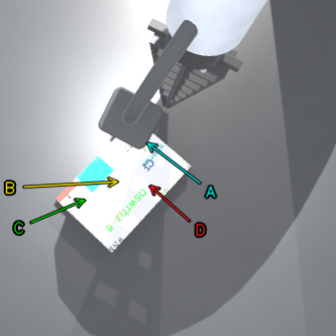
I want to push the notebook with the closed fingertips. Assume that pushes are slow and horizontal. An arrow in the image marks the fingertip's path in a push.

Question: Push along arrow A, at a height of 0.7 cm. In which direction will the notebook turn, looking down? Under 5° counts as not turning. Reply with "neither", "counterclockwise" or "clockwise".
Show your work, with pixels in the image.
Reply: The push goes from (200, 183) to (148, 143).
In the image, it goes mostly left.
The center of mass is at (123, 183).
The push's line passes above the center of mass.
Pushing left, above the center of mass, turns it counterclockwise.
Answer: counterclockwise
